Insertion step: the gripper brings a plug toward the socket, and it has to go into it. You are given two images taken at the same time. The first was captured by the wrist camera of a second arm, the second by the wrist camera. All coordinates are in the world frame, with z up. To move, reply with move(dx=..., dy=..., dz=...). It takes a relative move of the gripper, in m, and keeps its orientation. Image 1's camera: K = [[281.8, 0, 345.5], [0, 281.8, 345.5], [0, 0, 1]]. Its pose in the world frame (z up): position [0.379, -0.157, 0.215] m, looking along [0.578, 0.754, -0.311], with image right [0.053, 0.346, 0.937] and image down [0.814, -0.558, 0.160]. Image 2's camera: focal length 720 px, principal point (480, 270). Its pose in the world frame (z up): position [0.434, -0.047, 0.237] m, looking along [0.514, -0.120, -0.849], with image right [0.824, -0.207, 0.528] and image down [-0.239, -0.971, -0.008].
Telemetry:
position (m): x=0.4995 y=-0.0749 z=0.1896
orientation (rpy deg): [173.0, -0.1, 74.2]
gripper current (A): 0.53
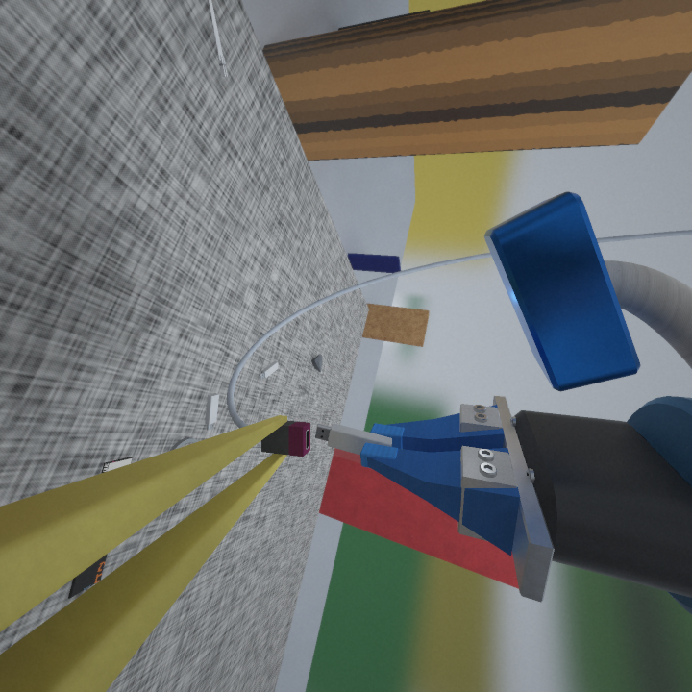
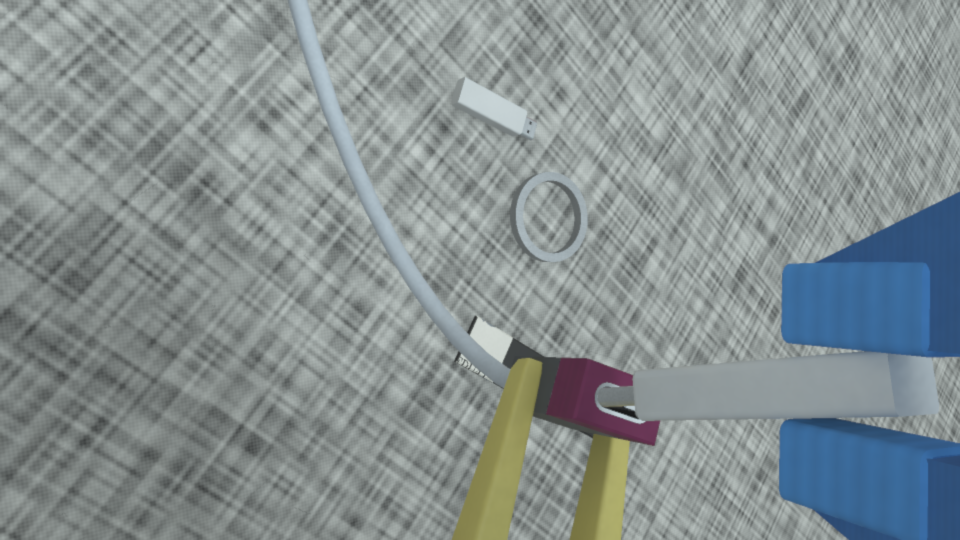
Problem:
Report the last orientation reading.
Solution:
[173.0, -0.1, 74.2]
